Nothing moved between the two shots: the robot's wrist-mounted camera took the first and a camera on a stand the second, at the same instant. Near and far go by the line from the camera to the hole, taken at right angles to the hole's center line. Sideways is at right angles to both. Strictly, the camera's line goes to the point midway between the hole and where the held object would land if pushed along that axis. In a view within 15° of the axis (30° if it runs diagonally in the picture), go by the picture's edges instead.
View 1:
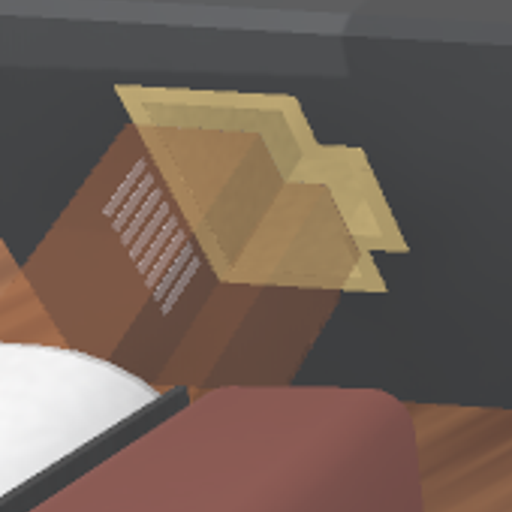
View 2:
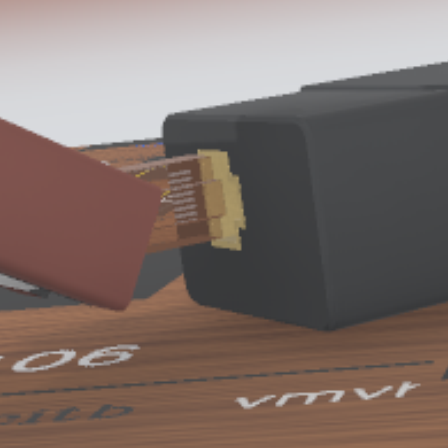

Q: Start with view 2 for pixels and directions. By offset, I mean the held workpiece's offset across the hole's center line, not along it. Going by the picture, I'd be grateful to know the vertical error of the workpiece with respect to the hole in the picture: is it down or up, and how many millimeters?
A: Up, 0.9 mm
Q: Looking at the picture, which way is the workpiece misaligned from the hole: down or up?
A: Up
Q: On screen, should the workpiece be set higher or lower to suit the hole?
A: lower
